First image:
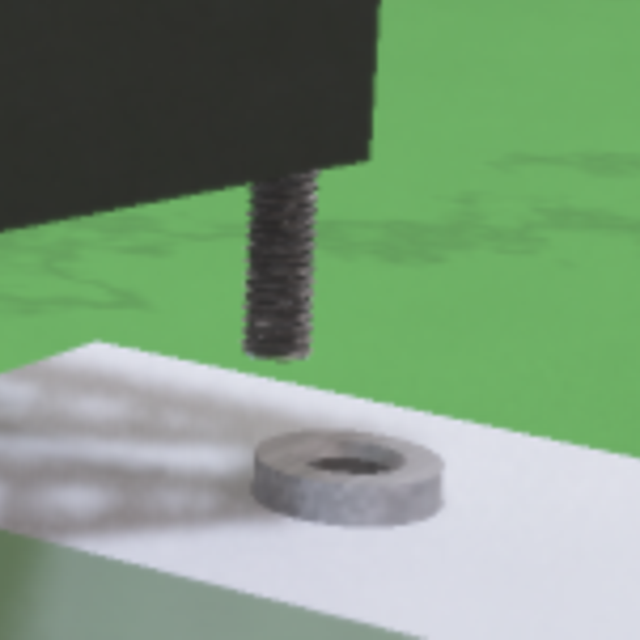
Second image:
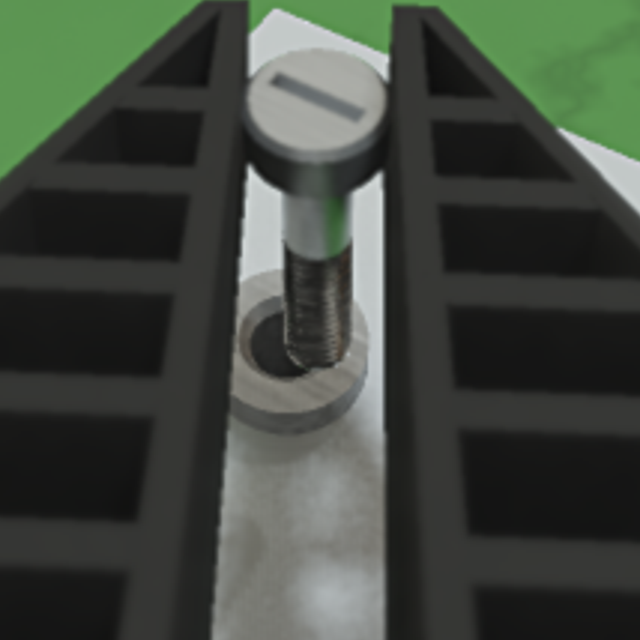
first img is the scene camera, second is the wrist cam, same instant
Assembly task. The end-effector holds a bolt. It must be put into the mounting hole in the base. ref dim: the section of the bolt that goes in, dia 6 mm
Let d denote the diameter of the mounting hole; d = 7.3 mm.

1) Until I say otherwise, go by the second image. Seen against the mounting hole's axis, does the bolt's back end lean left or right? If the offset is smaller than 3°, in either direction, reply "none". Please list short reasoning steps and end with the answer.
Lower end at (317, 341)
30 mm back along its center line: (316, 103)
If it were straight, that would be at (328, 97)
The difference has a component of 11.1 px left
At about 13.29 px/mm, that's 11.1 / 13.29 = 0.8 mm
Its back end leans asin(0.8 / 30) = 2° that way, so its lower end points right
Answer: none

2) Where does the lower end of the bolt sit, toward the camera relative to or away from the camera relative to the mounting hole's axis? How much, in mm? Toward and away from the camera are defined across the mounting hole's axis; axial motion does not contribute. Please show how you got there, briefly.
The second image: lower end at (317, 341), mounting hole at (287, 337)
The first image: lower end at (276, 353), mounting hole at (349, 457)
Let g be the gap along the axis, d the offset away from the second image's camera, and s the offset to the right in the second image
s ≈ 2.8 mm
In the second image it looks -0.3 mm out along the axis: 0.57 g + 0.82 d - 0.01 s = -0.3
In the first image it looks 7.7 mm out along the axis: 0.96 g + 0.01 d - 0.28 s = 7.7
Solving: g = 8.9 mm, d = -6.5 mm
Answer: Toward, 6.5 mm
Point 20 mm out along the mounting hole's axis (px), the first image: (364, 216)
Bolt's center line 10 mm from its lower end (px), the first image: (281, 231)
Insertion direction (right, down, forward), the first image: [-0.06, 1.00, 0.02]
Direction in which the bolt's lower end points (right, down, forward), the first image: [-0.04, 1.00, 0.00]
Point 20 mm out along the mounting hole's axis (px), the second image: (290, 195)
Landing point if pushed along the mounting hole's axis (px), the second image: (315, 401)
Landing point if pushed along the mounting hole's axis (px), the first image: (269, 461)

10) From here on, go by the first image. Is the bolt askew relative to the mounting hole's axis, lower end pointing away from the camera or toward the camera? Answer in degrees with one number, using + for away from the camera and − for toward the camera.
-2
